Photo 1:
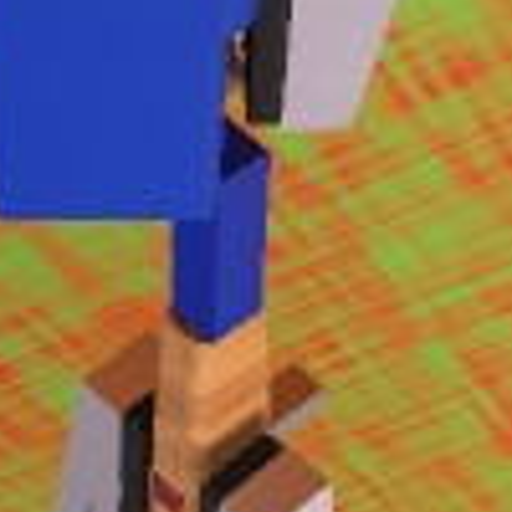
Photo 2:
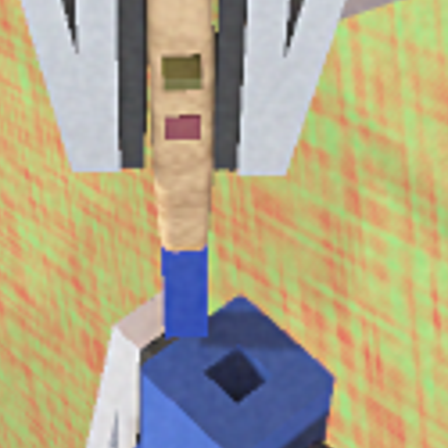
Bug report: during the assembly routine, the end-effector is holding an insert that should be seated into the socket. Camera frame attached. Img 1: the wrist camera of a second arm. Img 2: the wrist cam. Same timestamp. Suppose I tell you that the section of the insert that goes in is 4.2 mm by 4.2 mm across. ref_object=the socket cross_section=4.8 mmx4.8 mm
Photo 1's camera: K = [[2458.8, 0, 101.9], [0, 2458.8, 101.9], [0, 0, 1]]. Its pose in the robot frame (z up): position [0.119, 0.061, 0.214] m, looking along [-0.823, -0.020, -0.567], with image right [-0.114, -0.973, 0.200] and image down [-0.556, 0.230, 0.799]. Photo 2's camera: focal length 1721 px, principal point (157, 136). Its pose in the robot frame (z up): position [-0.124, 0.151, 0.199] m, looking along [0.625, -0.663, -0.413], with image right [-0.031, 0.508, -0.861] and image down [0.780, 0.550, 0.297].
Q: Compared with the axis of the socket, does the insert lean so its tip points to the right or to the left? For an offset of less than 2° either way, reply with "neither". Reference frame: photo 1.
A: neither
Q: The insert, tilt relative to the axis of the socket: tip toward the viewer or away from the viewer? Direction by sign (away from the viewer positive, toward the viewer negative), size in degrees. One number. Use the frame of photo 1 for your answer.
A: +2.3
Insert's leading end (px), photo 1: (222, 148)
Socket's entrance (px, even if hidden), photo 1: (102, 131)
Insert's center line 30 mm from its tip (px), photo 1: (210, 440)
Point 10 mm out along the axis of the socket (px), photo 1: (102, 234)
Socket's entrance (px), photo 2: (238, 373)
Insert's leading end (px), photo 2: (185, 320)
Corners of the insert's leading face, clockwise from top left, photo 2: (163, 302), (206, 301), (208, 337), (164, 338)
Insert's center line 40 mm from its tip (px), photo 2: (180, 33)
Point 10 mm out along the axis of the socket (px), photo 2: (243, 312)
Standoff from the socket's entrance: 1.3 mm
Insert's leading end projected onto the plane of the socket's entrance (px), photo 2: (185, 327)
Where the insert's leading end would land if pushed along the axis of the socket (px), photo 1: (223, 134)
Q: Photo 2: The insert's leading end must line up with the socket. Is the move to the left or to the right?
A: Right
